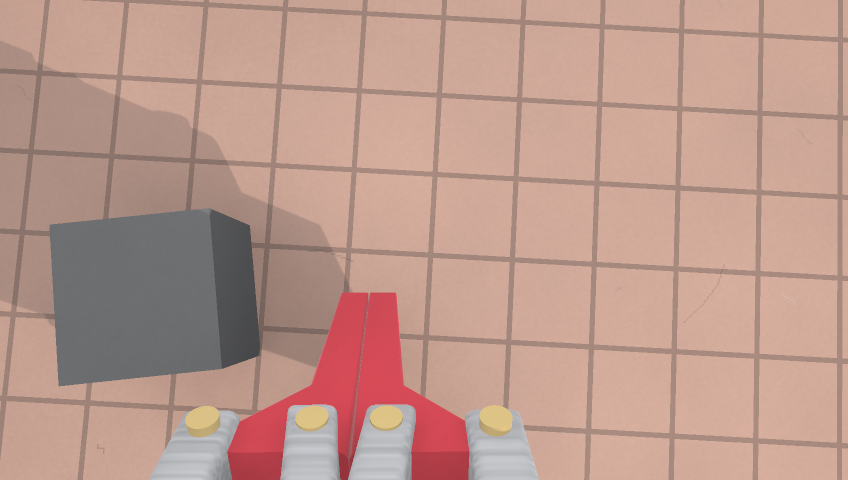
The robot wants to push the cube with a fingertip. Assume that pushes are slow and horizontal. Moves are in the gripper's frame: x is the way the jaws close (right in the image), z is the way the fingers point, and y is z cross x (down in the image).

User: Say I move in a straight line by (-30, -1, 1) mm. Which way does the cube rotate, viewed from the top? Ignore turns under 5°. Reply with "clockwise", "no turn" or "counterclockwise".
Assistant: clockwise
